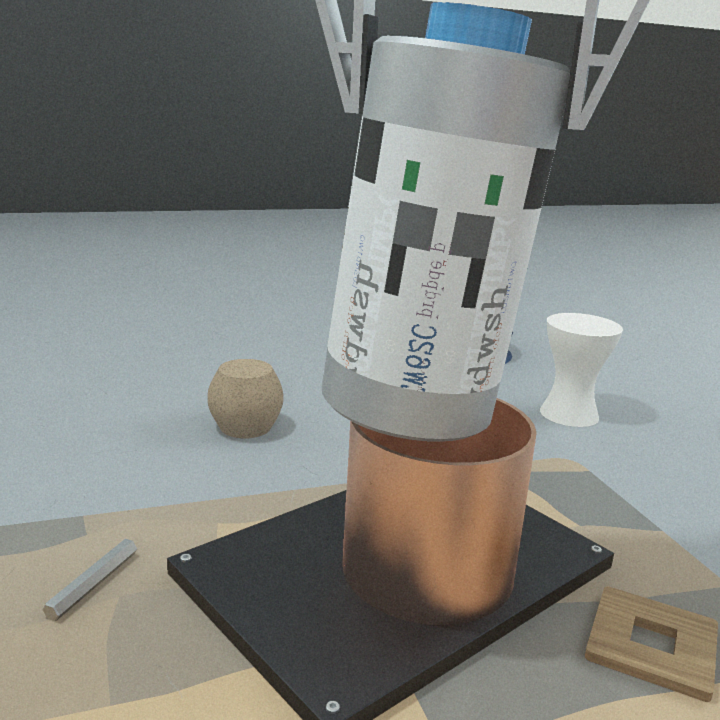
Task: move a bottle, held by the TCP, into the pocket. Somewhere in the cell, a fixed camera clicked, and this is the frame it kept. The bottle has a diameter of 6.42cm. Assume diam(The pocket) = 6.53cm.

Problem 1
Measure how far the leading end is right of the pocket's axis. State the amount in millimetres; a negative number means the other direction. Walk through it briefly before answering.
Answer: Leading end at (405, 404), pocket at (442, 420)
Gap along the axis ≈ 4.3 mm
Pushed straight in, it lands at (404, 415)
Its miss has a component of 38.4 px left
Scale that way ≈ 2.68 px/mm
Offset = 38.4 / 2.68 = 14.3 mm
=> -14.3
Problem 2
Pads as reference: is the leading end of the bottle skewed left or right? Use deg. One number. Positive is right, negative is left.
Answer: -5
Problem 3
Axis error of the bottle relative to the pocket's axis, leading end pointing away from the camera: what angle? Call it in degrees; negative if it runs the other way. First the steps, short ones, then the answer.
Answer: If it were straight, the bottle would be seen about 66° from end-on
It's seen about 68° from end-on
Its upper end leans 68 - 66 = 2° away from the camera, so its leading end points toward the camera
=> -2
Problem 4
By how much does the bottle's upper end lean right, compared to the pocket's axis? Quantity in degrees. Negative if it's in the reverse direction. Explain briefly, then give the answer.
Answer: Leading end at (405, 404)
50 mm back along its center line: (430, 275)
If it were straight, that would be at (416, 274)
The difference has a component of 14.0 px right
At about 2.85 px/mm, that's 14.0 / 2.85 = 4.9 mm
Its upper end leans asin(4.9 / 50) = 6° that way, so its leading end points left
=> 6
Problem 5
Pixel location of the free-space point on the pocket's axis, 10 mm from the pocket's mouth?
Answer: (445, 395)
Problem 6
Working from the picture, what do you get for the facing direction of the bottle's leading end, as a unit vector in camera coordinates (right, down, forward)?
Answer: [-0.16, 0.93, 0.33]
